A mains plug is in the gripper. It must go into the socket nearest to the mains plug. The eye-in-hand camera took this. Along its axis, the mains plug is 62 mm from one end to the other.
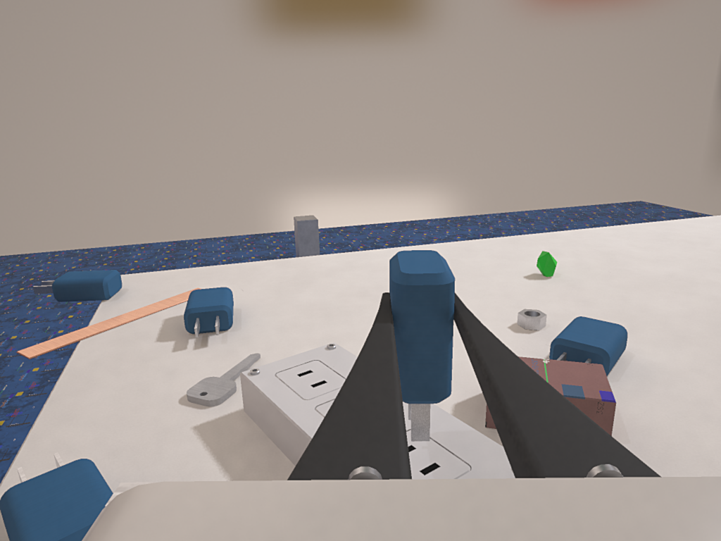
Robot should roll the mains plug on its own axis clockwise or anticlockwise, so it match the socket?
anticlockwise
